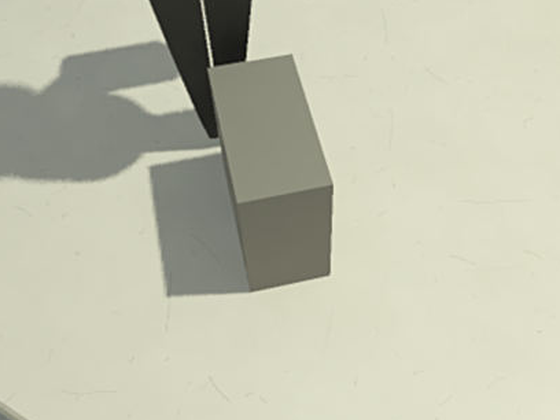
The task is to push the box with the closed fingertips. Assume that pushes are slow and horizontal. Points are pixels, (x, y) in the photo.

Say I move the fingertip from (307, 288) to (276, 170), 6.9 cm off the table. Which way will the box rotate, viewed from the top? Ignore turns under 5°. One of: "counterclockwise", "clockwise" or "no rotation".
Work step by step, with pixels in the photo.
In the photo, it goes mostly up.
The center of mass is at (271, 175). Projected to the push's height, it's at (268, 138).
The push's line passes through the center of mass.
Pushing up, through the center of mass, slides it with almost no turn.
Answer: no rotation
